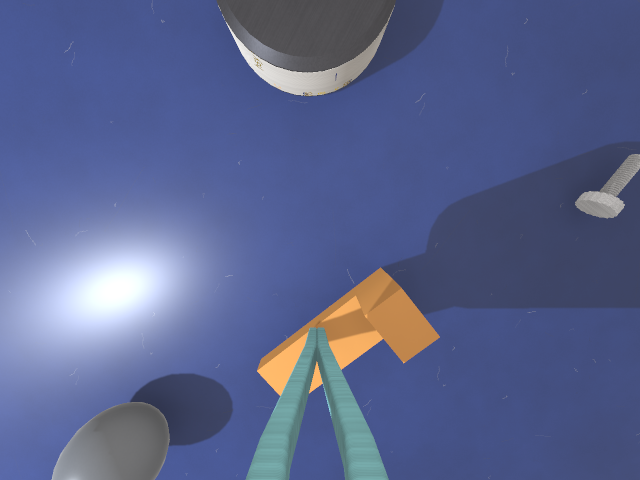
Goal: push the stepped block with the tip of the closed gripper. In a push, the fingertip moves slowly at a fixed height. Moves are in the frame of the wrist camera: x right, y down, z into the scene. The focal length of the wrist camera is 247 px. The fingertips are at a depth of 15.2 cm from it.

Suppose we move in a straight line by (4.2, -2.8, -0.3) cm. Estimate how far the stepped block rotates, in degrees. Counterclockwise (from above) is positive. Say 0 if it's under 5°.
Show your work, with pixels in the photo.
The push goes from (316, 336) to (387, 292).
In the photo, it goes mostly right.
The center of mass is at (353, 330).
The push's line passes above the center of mass.
Pushing right, above the center of mass, turns it clockwise.
Answer: -12

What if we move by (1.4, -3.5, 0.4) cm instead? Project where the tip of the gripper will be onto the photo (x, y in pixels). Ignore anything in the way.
(339, 278)

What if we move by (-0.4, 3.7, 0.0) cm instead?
(309, 396)
